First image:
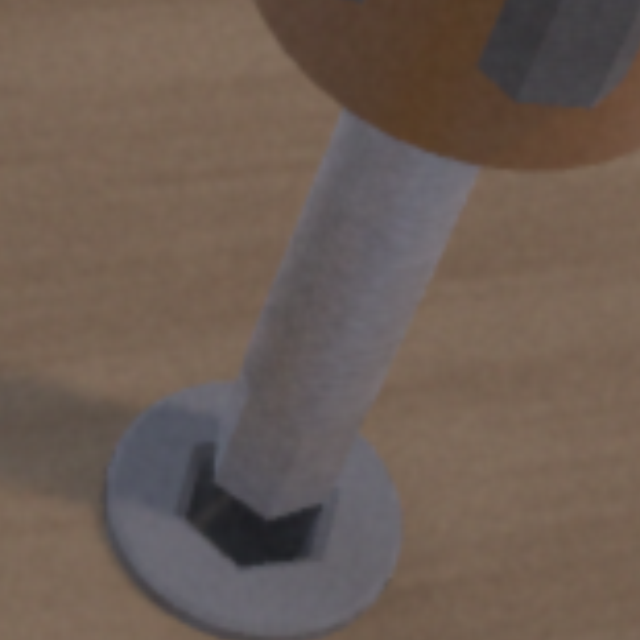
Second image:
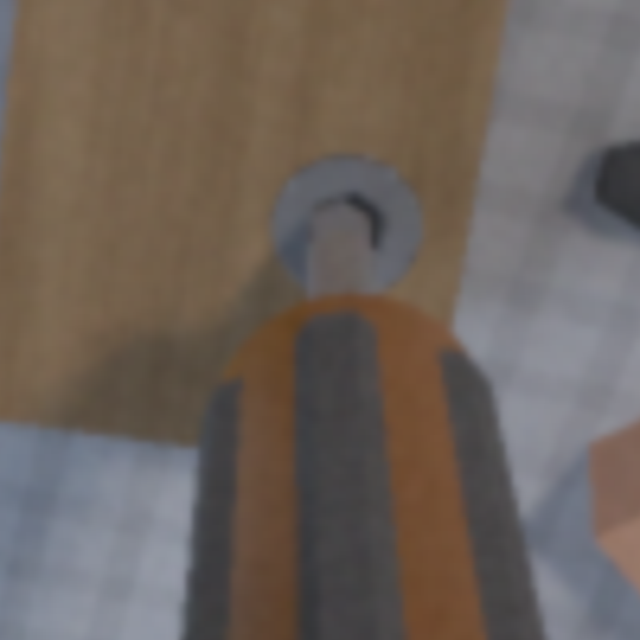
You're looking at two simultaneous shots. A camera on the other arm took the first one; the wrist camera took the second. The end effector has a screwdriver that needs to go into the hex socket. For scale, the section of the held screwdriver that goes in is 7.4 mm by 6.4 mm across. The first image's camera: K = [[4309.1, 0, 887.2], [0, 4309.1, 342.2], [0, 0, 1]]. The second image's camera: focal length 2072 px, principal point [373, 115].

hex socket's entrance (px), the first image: [258, 502]
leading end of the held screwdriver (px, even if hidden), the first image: [271, 466]
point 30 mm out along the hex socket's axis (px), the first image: [397, 183]
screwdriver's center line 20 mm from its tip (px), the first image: [354, 273]
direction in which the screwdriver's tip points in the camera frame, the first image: [-0.33, 0.52, 0.79]
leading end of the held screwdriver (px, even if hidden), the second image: [339, 230]
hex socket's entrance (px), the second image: [347, 229]
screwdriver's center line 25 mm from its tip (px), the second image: [345, 319]
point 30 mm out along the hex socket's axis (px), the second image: [343, 325]
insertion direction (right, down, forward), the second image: [0.00, -0.26, 0.97]
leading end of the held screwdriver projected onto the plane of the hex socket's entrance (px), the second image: [340, 224]
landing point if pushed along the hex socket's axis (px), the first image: [262, 487]

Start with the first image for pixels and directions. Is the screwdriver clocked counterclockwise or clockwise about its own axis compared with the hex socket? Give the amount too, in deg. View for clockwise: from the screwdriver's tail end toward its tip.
9° counterclockwise

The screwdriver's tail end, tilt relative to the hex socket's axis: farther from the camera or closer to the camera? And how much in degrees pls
3° closer

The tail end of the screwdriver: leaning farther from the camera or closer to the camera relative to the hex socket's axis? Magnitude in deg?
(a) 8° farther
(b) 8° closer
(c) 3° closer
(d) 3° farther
c

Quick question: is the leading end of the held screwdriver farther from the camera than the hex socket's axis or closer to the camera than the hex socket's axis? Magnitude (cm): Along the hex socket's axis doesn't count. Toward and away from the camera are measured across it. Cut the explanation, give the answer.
0.10 cm farther

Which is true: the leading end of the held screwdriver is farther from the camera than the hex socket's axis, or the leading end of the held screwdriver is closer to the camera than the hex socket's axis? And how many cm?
0.10 cm farther

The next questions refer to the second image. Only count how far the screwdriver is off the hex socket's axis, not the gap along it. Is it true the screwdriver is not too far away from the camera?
Yes

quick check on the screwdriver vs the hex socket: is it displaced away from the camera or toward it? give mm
toward the camera, 0.6 mm

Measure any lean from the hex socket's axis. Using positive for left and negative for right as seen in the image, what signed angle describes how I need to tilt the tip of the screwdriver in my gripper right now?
-2°

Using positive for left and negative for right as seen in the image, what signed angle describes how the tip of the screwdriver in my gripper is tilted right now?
2°

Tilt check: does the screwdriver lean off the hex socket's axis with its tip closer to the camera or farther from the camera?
closer

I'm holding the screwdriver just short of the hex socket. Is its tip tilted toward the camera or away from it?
Toward the camera.
